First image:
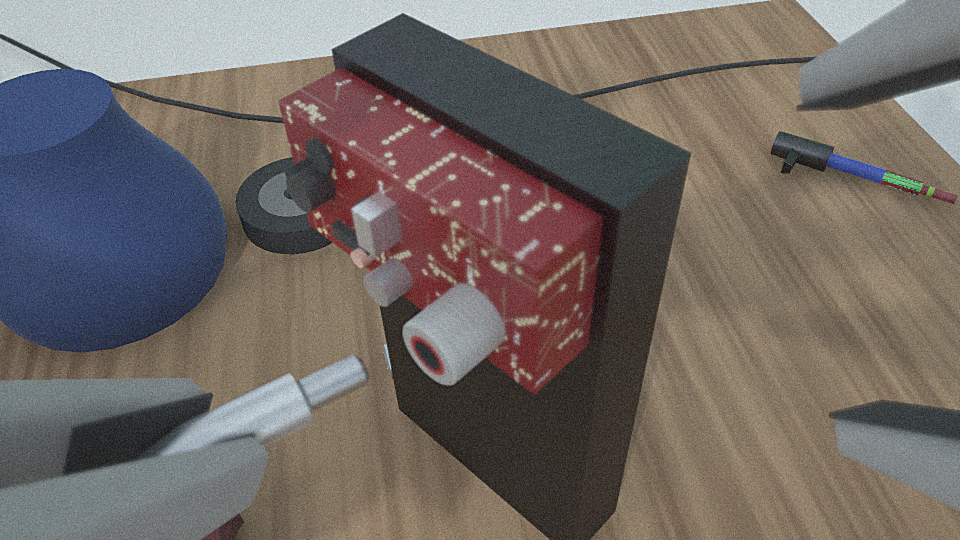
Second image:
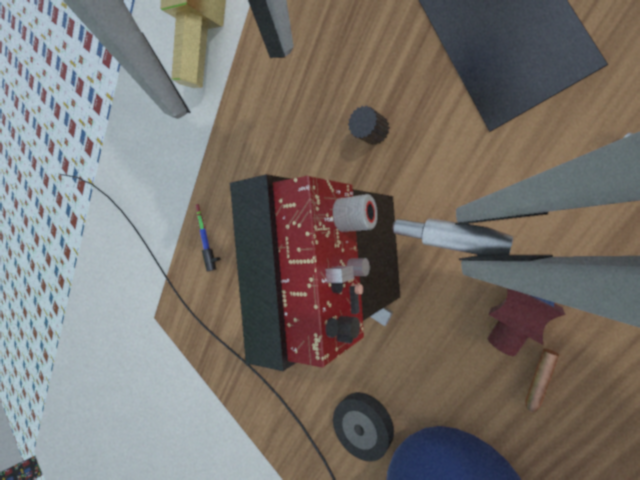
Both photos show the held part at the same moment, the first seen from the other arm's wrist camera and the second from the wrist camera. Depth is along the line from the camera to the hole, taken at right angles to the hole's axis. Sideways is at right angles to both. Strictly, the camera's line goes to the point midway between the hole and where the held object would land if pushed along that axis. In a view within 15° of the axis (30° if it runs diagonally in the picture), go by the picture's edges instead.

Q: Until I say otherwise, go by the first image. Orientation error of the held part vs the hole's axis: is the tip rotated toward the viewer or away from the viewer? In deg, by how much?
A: Toward, 7 deg

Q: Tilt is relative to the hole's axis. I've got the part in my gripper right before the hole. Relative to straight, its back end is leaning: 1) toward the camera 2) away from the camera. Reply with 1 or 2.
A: 2

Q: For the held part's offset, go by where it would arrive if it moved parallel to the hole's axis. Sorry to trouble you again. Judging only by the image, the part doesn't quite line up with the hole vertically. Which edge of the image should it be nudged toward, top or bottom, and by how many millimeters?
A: Bottom, 4.9 mm

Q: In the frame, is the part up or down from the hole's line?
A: It's up from the line in the frame.

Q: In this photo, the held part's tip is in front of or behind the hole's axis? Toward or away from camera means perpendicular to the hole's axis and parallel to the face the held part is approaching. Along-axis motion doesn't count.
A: Behind

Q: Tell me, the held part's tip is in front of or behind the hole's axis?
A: Behind

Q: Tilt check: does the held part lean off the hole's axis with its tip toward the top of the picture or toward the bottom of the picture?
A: Down

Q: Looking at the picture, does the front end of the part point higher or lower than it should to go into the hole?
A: lower
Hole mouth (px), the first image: [427, 355]
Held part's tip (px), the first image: [363, 367]
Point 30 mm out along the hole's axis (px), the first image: [277, 477]
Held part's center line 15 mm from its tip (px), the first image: [277, 410]
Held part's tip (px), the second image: [394, 226]
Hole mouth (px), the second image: [370, 211]
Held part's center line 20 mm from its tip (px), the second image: [455, 236]
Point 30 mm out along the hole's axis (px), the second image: [460, 201]
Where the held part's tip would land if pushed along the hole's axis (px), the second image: [371, 228]
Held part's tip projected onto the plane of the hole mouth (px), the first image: [403, 336]

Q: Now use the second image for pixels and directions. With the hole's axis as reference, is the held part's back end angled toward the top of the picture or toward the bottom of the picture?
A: Down

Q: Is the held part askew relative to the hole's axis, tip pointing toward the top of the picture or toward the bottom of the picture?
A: Up
